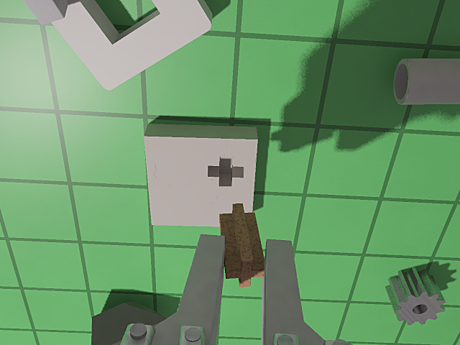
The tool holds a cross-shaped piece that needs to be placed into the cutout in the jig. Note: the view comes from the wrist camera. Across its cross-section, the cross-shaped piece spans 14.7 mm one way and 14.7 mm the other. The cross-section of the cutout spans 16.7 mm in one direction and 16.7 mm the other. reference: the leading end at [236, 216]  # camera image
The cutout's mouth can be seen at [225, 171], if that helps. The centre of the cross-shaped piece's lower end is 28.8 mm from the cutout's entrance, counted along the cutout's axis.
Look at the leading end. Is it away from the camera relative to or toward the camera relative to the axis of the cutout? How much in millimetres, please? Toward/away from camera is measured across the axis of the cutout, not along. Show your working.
Leading end at [236, 216], cutout at [225, 171]
Gap along the axis ≈ 28.8 mm
Pushed straight in, it lands at [236, 177]
Its miss has a component of 5.3 px away from the camera
Scale that way ≈ 1.78 px/mm
Offset = 5.3 / 1.78 = 3.0 mm
=> away, 3.0 mm
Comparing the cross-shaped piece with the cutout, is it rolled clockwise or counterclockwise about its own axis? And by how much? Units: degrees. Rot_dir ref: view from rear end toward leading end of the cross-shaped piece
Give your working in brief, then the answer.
Across its leading end, its midline runs from [219, 216] to [254, 215]
Matched to the cutout, that would run from [219, 216] to [254, 215]
So it's rolled about 0°
=> 0°
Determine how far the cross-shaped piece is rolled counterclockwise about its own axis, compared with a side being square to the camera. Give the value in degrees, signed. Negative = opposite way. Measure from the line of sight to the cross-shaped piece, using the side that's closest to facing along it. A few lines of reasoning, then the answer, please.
Across its leading end, its midline runs from [219, 216] to [254, 215]
Square to the camera, that would run from [219, 219] to [254, 213]
So it's rolled about 9° clockwise
=> -9
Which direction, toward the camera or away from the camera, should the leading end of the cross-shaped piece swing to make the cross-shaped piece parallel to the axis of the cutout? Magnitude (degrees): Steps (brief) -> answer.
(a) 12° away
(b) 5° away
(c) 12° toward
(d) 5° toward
If it were straight, the cross-shaped piece would be seen about 39° from end-on
It's seen about 44° from end-on
Its rear end leans 44 - 39 = 5° away from the camera, so its leading end points toward the camera
=> b
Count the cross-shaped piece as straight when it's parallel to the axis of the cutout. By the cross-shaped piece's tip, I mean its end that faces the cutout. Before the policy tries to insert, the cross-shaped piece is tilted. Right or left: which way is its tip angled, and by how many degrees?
Left, 6 degrees
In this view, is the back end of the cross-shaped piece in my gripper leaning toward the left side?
No
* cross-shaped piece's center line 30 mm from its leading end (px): [246, 273]
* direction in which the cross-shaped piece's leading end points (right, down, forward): [-0.10, -0.63, 0.77]
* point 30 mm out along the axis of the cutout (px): [224, 212]
